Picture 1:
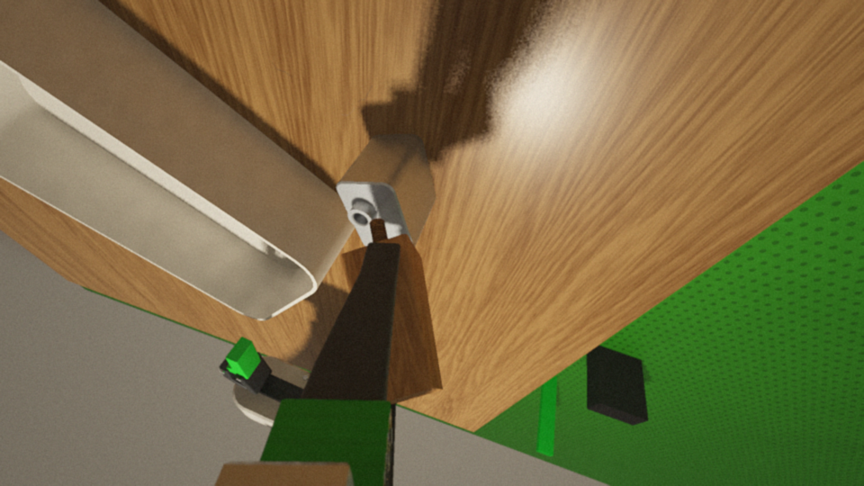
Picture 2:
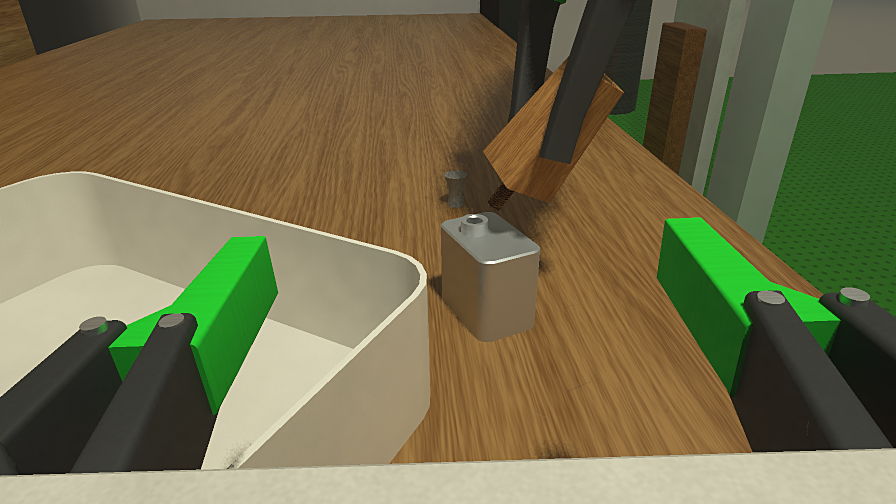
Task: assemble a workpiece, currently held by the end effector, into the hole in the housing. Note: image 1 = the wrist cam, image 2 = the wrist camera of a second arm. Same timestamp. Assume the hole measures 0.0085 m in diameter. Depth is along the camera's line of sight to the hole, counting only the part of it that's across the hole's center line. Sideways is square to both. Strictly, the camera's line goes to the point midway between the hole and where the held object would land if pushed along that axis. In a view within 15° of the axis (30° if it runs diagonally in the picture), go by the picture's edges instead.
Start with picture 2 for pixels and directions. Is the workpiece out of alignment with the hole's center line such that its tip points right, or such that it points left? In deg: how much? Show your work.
Tip at (493, 206)
30 mm back along its center line: (528, 161)
If it were straight, that would be at (495, 150)
The difference has a component of 33.4 px right
At about 2.03 px/mm, that's 33.4 / 2.03 = 16.5 mm
Its rear end leans asin(16.5 / 30) = 33° that way, so its tip points left
Answer: Left, 33 deg

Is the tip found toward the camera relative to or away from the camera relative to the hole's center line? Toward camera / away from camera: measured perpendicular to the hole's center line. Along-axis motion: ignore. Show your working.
Picture 2: tip at (493, 206), hole at (474, 219)
Picture 1: tip at (376, 222), hole at (360, 219)
Let g be the gap along the axis, d the offset away from picture 2's camera, and s the offset to the right in picture 2
s ≈ 9.7 mm
In picture 2 it looks 7.2 mm out along the axis: 0.9 g + 0.43 d - 0.01 s = 7.2
In picture 1 it looks -3.2 mm out along the axis: 0.8 g - 0.59 d - 0.13 s = -3.2
Solving: g = 4.0 mm, d = 8.7 mm
Answer: Away

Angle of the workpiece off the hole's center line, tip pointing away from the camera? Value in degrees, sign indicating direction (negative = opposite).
3

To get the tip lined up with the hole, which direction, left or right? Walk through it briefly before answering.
Tip at (493, 206), hole at (474, 219)
Gap along the axis ≈ 3.9 mm
Pushed straight in, it lands at (493, 212)
Its miss has a component of 18.7 px right
Scale that way ≈ 1.94 px/mm
Offset = 18.7 / 1.94 = 9.6 mm
Answer: Left
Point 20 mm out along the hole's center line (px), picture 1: (342, 247)
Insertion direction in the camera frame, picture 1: [0.29, -0.72, 0.63]
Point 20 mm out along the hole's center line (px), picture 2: (474, 183)
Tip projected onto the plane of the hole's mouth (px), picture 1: (379, 217)
